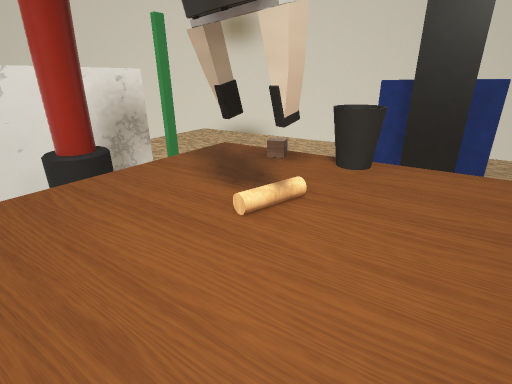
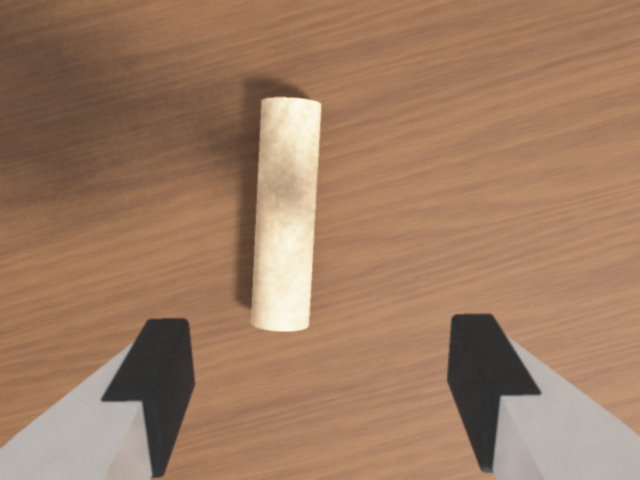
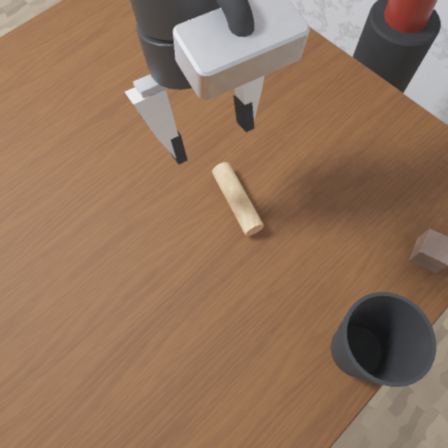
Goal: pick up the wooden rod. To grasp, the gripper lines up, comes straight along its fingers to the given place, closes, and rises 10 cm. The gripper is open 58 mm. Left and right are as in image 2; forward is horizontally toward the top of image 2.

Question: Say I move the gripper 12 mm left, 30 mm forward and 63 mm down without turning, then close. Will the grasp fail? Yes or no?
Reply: Yes

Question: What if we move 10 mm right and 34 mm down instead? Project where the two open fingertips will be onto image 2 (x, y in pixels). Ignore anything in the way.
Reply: (254, 319) and (458, 316)

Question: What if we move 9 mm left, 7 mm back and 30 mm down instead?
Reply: (184, 346) and (392, 343)
